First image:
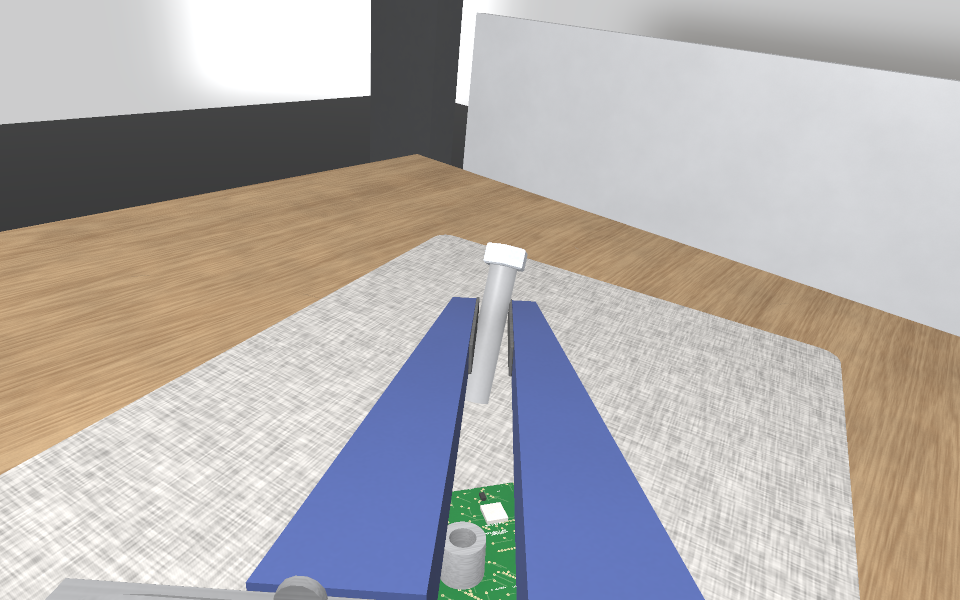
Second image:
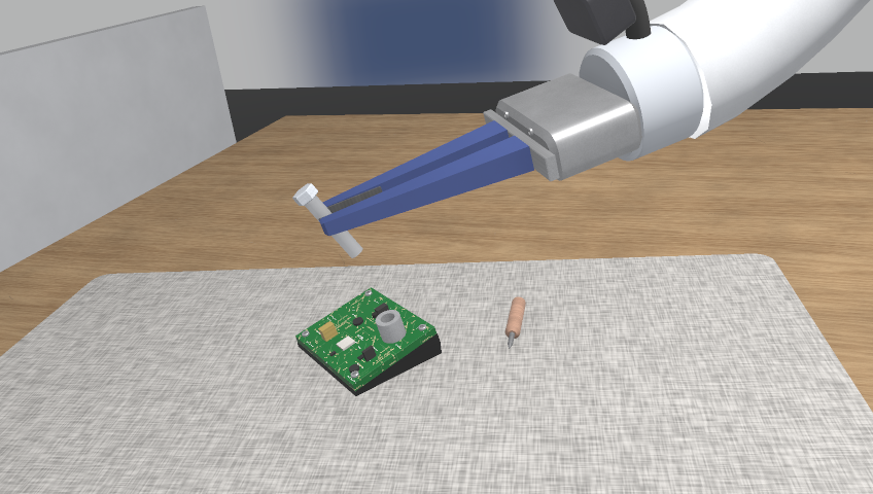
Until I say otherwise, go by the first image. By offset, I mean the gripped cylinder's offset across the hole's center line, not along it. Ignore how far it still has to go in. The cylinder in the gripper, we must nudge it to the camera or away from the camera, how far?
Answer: To the camera, 3.4 mm.

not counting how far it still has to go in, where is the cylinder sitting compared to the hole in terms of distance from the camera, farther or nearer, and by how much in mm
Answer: farther, 3.4 mm

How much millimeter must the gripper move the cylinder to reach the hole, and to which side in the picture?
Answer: 1.7 mm to the left

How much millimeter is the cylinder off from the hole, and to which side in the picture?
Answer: 1.7 mm to the right

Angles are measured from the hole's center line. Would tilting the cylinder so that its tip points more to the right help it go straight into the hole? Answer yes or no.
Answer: yes

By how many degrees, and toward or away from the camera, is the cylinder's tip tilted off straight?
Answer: 19 degrees, toward the camera.
